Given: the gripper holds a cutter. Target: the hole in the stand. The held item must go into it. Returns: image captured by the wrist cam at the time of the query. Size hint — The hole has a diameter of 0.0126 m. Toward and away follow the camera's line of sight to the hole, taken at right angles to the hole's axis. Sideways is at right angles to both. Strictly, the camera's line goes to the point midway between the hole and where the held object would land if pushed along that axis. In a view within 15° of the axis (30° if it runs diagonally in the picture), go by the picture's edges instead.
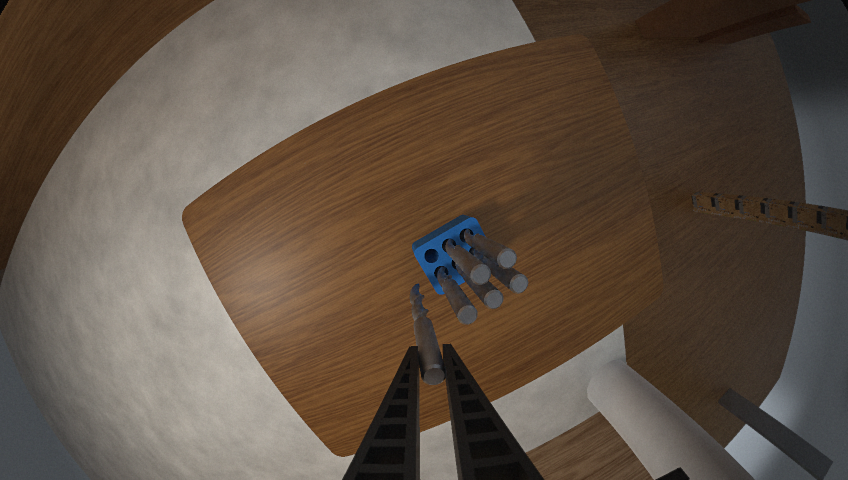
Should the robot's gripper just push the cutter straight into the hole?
No. Move the cutter 23.5 mm right and 20.6 mm to the near side. Then slide it straight in.
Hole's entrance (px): (431, 255)
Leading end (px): (415, 289)
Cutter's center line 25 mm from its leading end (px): (417, 299)
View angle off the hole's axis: 14 degrees

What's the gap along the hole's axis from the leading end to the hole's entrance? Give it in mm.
Hard to tell from nearly end-on: roughly 0 to 26 mm. A side view would help.
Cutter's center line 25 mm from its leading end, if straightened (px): (417, 299)
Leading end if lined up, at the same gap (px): (432, 257)
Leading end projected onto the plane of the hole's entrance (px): (414, 287)
